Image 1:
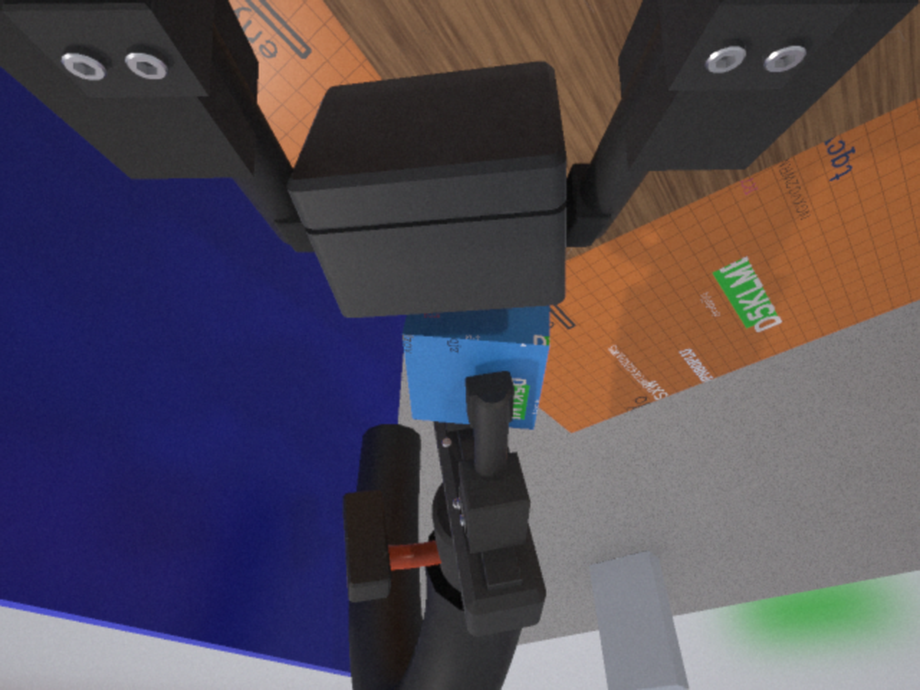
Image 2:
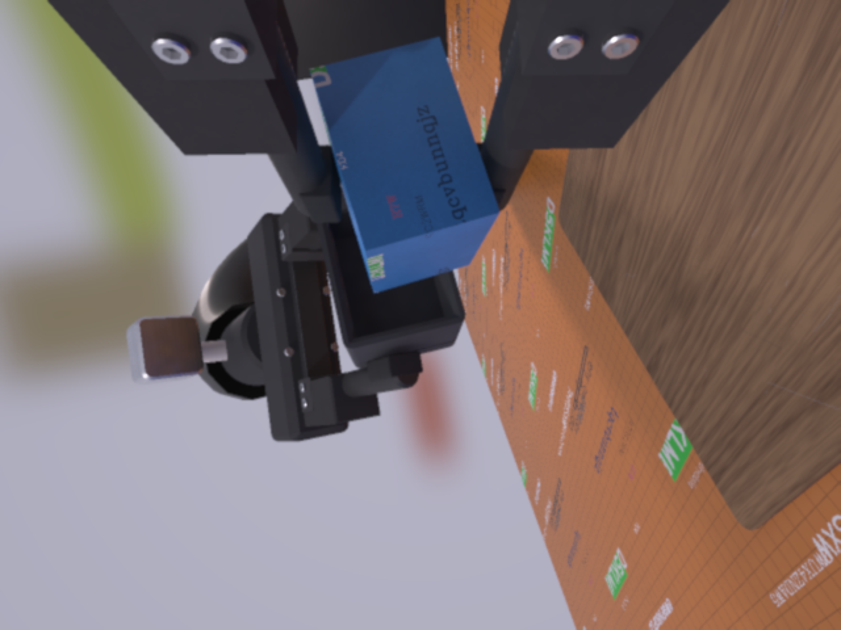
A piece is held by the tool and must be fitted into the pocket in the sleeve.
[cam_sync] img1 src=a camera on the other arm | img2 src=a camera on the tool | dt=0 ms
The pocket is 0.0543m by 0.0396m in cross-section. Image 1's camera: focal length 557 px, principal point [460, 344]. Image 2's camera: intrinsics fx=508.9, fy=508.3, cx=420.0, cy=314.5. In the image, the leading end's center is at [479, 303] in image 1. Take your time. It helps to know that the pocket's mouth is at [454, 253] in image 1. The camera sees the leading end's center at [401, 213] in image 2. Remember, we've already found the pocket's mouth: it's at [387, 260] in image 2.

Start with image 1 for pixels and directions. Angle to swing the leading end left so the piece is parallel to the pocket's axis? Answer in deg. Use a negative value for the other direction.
8

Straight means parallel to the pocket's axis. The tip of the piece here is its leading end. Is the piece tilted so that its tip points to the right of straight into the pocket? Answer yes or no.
yes

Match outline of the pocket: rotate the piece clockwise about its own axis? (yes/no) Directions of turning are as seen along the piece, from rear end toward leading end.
Yes

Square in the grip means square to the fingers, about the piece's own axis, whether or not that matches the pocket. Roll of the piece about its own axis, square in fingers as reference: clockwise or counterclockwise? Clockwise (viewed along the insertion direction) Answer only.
Counterclockwise

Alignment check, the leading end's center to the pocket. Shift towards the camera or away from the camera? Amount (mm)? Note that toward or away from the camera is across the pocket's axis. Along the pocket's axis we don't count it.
Towards, 6 mm

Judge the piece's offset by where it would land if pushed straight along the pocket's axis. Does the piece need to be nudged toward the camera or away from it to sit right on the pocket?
Toward it
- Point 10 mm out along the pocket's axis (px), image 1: [458, 277]
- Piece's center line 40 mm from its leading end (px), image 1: [476, 373]
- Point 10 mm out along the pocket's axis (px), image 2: [386, 250]
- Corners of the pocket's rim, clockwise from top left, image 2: [324, 210], [419, 190], [454, 313], [353, 337]
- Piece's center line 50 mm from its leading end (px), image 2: [403, 142]
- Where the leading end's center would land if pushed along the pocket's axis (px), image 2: [401, 247]
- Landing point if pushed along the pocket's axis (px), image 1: [468, 237]

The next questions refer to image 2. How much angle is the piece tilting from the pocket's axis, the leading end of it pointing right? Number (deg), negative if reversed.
-1

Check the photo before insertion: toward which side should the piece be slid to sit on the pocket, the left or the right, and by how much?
The left, 6 mm

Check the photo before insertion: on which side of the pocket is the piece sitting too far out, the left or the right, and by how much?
The right, 6 mm
